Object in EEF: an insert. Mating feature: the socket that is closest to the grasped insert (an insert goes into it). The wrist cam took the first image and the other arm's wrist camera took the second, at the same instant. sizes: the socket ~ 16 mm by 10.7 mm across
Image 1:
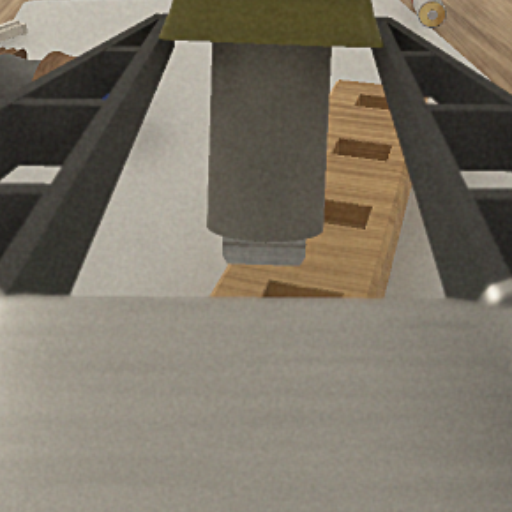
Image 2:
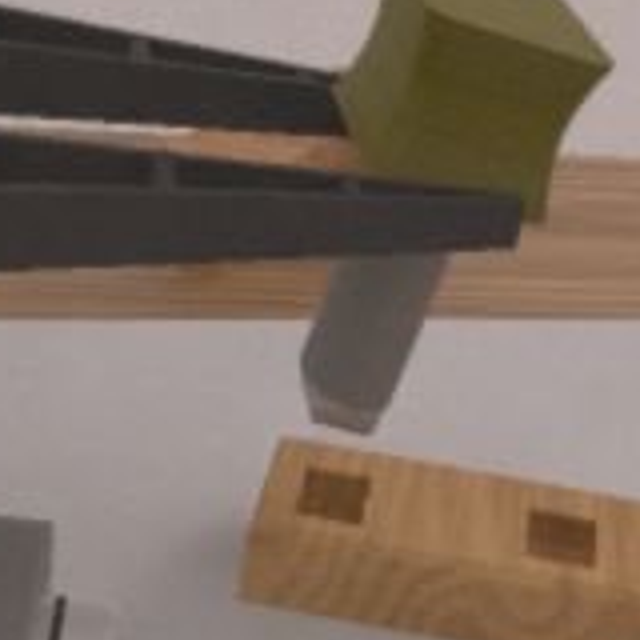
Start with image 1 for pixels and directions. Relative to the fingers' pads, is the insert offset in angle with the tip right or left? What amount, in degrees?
1 deg left

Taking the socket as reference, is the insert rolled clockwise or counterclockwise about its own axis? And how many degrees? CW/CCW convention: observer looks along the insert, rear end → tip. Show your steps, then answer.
Across its tip, its midline runs from (229, 254) to (298, 256)
Matched to the socket, that would run from (230, 250) to (297, 260)
So it's rolled about 15° counterclockwise
Answer: 15 deg counterclockwise

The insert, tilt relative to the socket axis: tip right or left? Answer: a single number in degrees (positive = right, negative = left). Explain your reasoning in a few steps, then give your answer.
Tip at (264, 255)
50 mm back along its center line: (273, 2)
If it were straight, that would be at (264, 12)
The difference has a component of 7.9 px right
At about 5.44 px/mm, that's 7.9 / 5.44 = 1.5 mm
Its rear end leans asin(1.5 / 50) = 2° that way, so its tip points left
Answer: -2

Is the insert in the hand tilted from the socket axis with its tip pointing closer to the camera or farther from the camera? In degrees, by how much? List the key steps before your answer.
If it were straight, the insert would be seen about 56° from end-on
It's seen about 68° from end-on
Its rear end leans 68 - 56 = 12° farther from the camera, so its tip points closer to the camera
Answer: 12 deg closer

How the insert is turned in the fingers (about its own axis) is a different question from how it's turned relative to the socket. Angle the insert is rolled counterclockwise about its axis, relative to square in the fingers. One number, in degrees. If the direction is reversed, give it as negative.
0

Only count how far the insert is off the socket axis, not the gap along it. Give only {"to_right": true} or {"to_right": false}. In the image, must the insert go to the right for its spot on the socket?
{"to_right": true}

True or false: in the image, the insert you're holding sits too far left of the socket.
True

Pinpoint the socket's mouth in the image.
(299, 302)

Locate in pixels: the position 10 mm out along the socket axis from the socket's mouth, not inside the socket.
(300, 260)

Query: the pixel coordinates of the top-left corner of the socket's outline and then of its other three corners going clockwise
(269, 280), (343, 293), (332, 327), (253, 312)

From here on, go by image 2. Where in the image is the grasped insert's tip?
(333, 408)

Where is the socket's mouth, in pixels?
(333, 494)

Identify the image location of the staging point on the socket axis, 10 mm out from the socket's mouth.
(342, 438)

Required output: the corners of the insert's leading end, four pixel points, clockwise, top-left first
(300, 381), (353, 395), (366, 436), (311, 422)

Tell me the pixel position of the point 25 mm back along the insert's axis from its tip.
(389, 267)

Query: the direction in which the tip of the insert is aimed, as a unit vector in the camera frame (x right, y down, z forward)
[-0.31, 0.80, 0.51]

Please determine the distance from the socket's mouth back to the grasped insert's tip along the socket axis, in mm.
11.6

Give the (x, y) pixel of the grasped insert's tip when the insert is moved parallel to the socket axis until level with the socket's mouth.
(322, 473)

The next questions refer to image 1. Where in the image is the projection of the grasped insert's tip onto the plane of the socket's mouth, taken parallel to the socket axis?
(263, 304)
